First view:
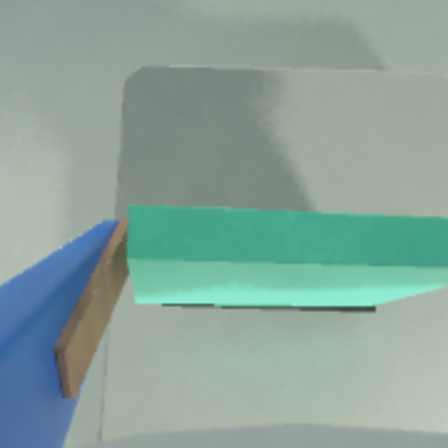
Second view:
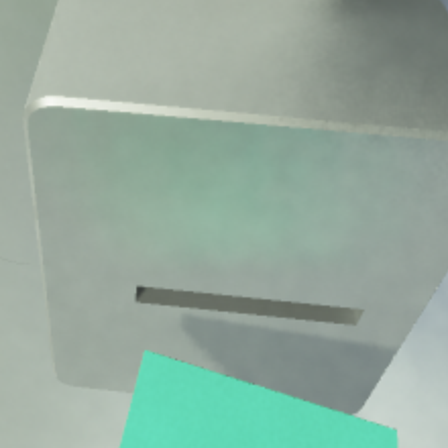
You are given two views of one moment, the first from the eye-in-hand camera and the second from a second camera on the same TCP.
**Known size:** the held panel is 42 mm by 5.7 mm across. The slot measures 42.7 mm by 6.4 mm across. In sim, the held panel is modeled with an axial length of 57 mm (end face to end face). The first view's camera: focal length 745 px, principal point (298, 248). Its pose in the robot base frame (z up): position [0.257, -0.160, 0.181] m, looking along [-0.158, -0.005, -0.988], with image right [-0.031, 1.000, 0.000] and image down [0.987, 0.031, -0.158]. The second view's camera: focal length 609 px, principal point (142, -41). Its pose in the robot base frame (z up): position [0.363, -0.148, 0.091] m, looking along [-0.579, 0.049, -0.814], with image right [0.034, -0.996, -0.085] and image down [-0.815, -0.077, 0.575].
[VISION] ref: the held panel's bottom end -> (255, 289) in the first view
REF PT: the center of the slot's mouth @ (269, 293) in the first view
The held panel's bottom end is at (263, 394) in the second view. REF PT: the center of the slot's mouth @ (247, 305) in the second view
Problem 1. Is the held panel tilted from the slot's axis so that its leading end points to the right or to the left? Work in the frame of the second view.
right
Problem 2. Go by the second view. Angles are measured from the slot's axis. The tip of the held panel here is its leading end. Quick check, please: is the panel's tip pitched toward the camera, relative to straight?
No
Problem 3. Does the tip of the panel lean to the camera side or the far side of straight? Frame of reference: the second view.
It leans to the far side, by 1.8°.
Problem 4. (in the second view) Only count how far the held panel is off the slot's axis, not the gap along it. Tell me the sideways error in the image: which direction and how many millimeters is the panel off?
Right, 1.9 mm
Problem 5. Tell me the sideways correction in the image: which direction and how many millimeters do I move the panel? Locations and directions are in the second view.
Left, 1.9 mm
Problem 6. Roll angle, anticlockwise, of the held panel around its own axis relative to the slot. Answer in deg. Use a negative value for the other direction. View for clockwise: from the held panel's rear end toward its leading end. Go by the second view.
1.8
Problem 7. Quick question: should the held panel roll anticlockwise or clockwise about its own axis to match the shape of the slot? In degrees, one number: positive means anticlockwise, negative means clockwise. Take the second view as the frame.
-1.8
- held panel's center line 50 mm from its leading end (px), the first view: (315, 247)
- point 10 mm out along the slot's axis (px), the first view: (266, 288)
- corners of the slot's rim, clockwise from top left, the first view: (163, 274), (375, 280), (375, 312), (161, 306)
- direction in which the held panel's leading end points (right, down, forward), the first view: [-0.19, 0.15, 0.97]
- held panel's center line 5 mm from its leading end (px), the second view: (259, 428)
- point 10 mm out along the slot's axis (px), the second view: (250, 364)
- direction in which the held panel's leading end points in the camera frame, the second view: [0.28, -0.55, 0.79]
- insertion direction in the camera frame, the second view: [0.08, -0.57, 0.81]
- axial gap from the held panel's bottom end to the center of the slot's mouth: 14.7 mm
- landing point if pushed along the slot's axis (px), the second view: (257, 304)
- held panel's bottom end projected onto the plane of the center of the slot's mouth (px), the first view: (259, 296)
